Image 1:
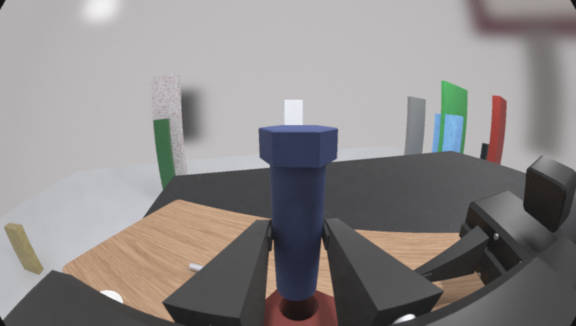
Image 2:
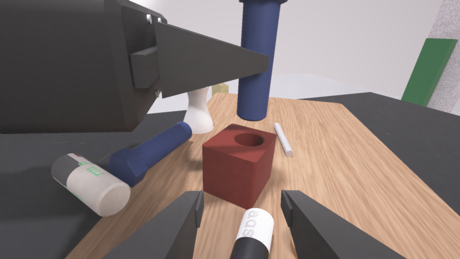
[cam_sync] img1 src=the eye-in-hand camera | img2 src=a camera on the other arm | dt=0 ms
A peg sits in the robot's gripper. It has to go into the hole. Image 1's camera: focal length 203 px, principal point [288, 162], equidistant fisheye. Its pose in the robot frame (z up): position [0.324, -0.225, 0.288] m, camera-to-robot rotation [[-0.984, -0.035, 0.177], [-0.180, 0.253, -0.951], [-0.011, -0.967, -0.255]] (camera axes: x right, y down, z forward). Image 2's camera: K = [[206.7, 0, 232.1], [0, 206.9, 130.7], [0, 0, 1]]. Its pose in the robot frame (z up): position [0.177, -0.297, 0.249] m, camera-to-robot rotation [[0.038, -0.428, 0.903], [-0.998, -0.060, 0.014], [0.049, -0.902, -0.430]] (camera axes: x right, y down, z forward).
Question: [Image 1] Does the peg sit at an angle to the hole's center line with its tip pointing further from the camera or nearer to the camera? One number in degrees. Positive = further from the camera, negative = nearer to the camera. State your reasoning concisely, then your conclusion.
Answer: If it were straight, the peg would be seen about 40° from end-on
It's seen about 40° from end-on
Its top leans 40 - 40 = 0°
Answer: 0
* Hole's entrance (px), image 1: [298, 305]
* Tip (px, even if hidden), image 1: [296, 287]
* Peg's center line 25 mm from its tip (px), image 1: [297, 258]
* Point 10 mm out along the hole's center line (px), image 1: [298, 296]
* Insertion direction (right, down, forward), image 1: [0.01, 0.97, 0.26]
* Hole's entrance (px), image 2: [249, 138]
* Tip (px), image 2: [251, 116]
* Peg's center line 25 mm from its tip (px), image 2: [254, 86]
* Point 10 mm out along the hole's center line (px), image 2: [250, 127]
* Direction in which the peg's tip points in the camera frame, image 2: [-0.05, 0.90, 0.43]
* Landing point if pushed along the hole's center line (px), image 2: [249, 137]
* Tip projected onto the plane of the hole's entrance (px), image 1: [296, 304]
